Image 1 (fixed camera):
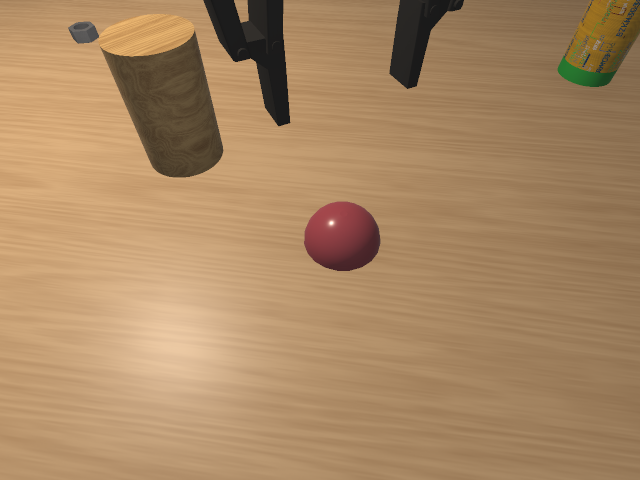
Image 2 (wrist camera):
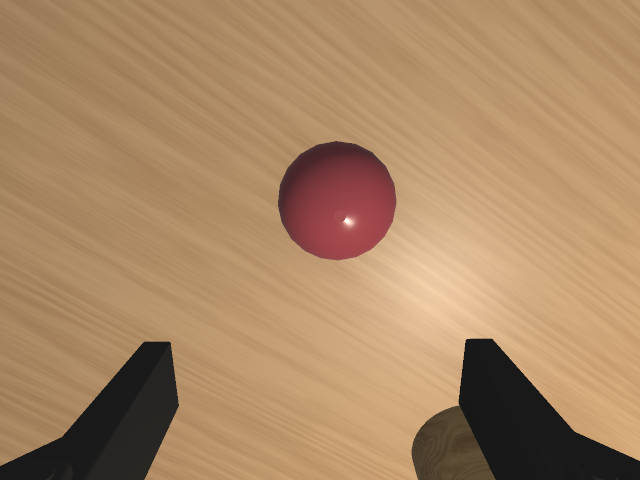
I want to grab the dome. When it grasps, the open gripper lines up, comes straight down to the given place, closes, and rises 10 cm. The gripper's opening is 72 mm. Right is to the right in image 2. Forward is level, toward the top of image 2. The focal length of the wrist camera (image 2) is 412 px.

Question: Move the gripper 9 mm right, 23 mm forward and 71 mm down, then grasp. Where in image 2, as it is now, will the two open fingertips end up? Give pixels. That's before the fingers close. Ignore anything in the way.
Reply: [249, 215] and [429, 214]

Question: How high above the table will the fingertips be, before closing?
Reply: 24 mm

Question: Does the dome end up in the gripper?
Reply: No.
